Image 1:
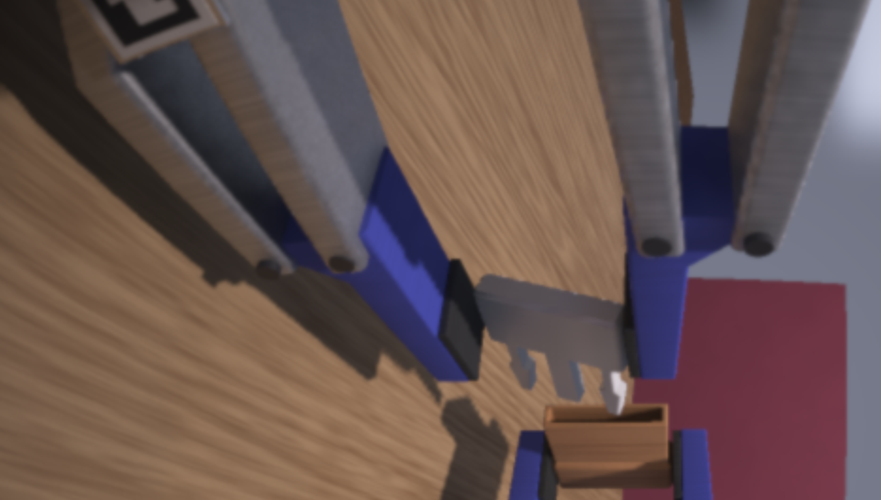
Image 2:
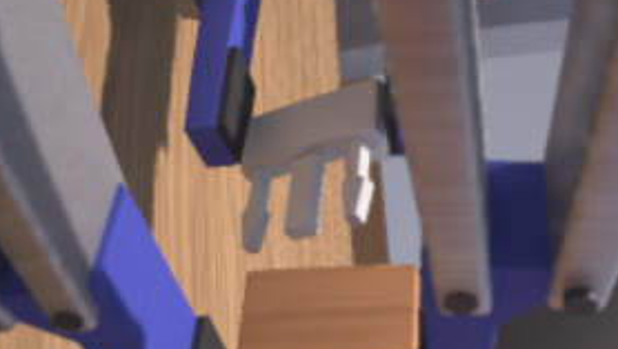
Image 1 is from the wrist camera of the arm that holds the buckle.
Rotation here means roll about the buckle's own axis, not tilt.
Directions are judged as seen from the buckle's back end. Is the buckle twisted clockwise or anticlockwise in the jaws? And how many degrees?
18.4 degrees clockwise

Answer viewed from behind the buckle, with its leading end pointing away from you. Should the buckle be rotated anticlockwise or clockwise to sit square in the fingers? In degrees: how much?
18.4 degrees anticlockwise

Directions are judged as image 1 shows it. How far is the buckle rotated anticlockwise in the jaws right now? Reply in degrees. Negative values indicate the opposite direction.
-18.4
